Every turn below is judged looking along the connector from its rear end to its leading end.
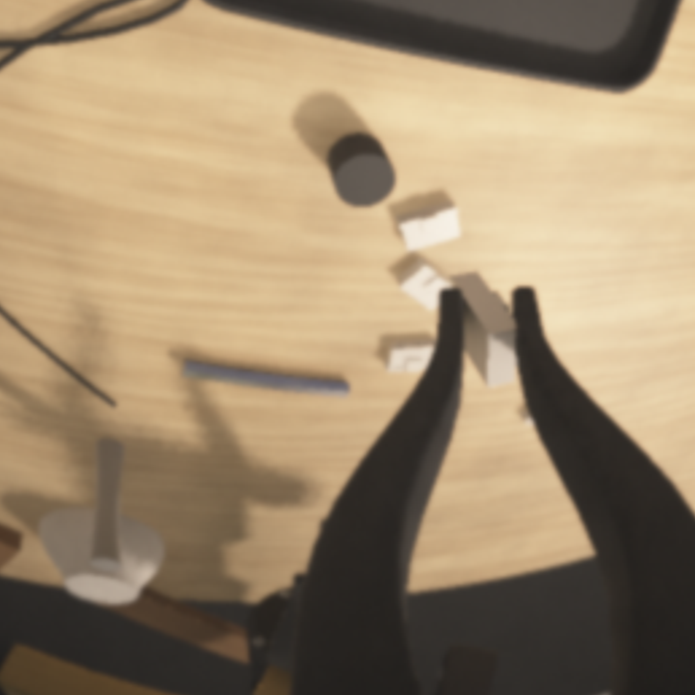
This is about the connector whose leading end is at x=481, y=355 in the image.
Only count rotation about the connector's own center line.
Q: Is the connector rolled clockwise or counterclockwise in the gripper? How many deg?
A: 18° counterclockwise
